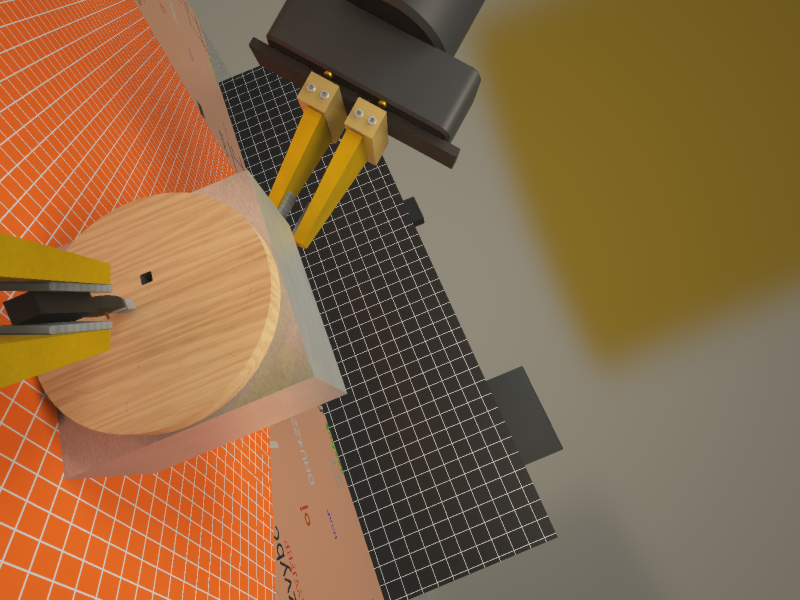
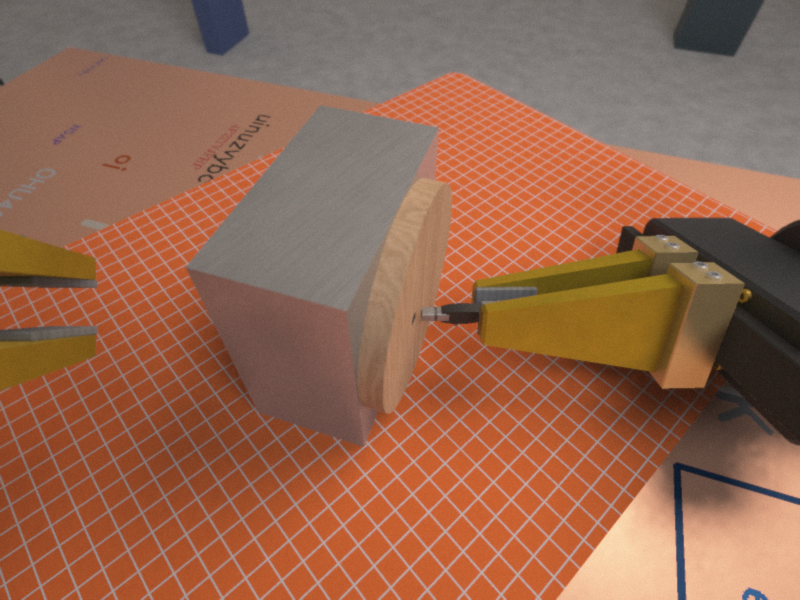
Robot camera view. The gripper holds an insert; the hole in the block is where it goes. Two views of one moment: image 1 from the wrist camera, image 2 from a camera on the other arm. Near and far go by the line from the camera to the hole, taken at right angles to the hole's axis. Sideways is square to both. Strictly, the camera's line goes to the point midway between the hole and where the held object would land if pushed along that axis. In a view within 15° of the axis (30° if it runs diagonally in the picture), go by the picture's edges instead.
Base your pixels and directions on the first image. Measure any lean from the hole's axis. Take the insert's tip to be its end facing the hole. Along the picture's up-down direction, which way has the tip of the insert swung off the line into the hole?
Upward
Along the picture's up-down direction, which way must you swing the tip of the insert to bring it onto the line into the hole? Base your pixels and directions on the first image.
Downward
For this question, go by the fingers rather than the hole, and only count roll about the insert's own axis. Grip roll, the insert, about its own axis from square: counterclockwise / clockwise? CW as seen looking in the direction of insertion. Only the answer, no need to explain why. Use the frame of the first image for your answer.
Counterclockwise
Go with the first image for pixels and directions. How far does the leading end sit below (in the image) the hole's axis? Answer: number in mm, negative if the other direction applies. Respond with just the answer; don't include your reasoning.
11
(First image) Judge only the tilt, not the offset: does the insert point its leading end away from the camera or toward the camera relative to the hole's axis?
Away
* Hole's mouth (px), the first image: (146, 278)
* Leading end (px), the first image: (129, 305)
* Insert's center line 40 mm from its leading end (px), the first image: (37, 307)
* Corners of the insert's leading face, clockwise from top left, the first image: (121, 302), (132, 298), (136, 308), (125, 313)
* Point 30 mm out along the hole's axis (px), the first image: (80, 241)
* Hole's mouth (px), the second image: (413, 318)
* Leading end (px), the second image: (421, 314)
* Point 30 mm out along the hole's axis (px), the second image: (494, 340)
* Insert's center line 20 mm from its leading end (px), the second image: (472, 313)
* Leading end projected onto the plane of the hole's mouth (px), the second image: (419, 313)
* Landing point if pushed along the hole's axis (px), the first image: (130, 306)
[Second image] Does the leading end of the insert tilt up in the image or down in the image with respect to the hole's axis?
Down
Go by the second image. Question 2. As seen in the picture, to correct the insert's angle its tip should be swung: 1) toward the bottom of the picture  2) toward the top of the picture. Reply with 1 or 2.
2
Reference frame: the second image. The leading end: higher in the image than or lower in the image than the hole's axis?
Higher
